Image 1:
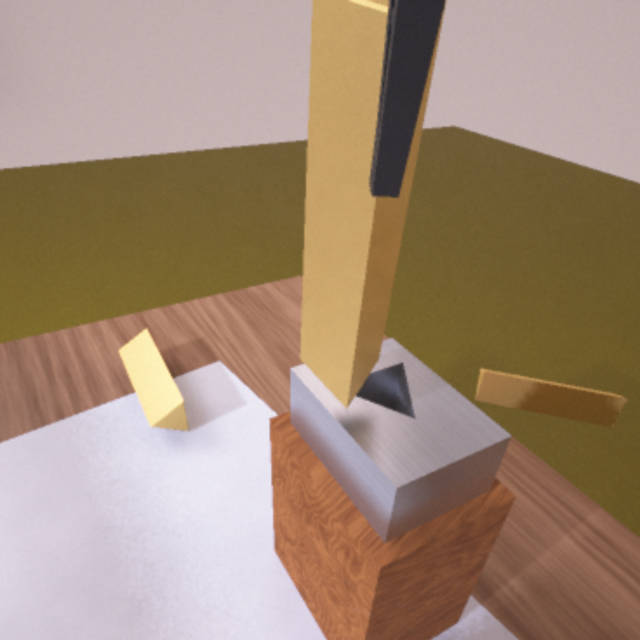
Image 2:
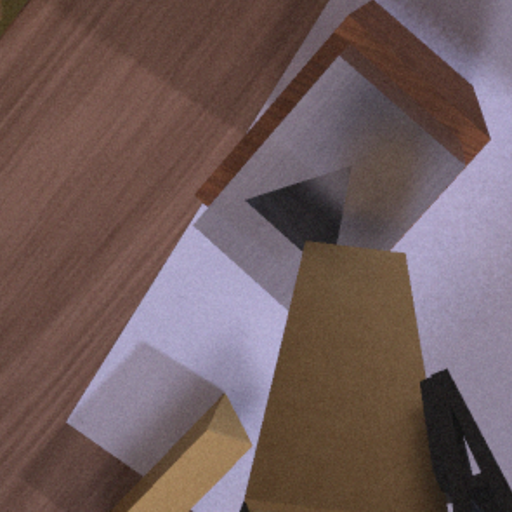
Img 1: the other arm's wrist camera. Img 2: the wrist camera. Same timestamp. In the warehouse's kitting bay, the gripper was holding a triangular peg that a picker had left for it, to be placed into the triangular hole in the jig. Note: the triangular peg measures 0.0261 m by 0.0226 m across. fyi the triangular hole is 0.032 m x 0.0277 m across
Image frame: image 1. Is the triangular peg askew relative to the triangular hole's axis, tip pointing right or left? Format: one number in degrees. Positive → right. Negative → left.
-2

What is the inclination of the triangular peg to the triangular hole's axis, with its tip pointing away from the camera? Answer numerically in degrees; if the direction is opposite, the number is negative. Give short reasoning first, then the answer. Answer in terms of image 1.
Tip at [341, 376]
50 mm back along its center line: [359, 226]
If it were straight, that would be at [355, 217]
The difference has a component of 7.8 px toward the camera
At about 1.46 px/mm, that's 7.8 / 1.46 = 5.3 mm
Its back end leans asin(5.3 / 50) = 6° that way, so its tip points away from the camera
Answer: 6

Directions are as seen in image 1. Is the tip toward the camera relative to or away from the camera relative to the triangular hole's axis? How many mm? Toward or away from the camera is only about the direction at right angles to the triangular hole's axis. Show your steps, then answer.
Image 1: tip at [341, 376], triangular hole at [382, 387]
Image 2: tip at [351, 274], triangular hole at [308, 214]
Let g be the gap along the axis, d the offset away from image 1's camera, and s the offset to the right in image 1
s ≈ -13.8 mm
In image 1 it looks 1.8 mm out along the axis: 0.8 g + 0.61 d + 0.03 s = 1.8
In image 2 it looks 17.0 mm across the axis (right is positive): -0.8 d - 0.6 s = 17.0
Solving: g = 11.1 mm, d = -10.9 mm
Answer: toward, 10.9 mm

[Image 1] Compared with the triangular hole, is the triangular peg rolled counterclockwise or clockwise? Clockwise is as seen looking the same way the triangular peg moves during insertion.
clockwise

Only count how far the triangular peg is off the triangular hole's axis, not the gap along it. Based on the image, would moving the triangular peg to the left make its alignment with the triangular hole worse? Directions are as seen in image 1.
Yes

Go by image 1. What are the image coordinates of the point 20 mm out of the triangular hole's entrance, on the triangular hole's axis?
[390, 338]

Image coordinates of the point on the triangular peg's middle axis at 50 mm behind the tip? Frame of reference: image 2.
[347, 381]

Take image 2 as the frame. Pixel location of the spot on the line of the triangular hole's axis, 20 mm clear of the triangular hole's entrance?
[294, 243]

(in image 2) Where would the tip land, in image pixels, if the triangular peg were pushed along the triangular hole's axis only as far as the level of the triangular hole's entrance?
[356, 256]

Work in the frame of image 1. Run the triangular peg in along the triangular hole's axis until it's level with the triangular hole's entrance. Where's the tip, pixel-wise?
[339, 402]

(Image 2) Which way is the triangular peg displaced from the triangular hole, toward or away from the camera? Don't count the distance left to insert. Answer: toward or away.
away
